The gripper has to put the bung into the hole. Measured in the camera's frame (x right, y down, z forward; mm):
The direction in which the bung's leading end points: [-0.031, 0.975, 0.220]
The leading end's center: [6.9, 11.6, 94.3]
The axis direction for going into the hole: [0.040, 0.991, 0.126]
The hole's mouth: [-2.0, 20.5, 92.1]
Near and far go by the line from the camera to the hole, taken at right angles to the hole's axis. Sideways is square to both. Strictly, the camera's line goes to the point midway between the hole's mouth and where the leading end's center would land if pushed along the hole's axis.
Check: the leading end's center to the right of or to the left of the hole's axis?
right
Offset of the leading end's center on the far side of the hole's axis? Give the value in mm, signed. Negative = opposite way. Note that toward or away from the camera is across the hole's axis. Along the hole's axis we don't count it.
+3
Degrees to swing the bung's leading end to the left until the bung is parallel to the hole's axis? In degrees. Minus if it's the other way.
-4
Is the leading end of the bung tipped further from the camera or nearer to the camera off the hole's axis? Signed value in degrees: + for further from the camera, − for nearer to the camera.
+5
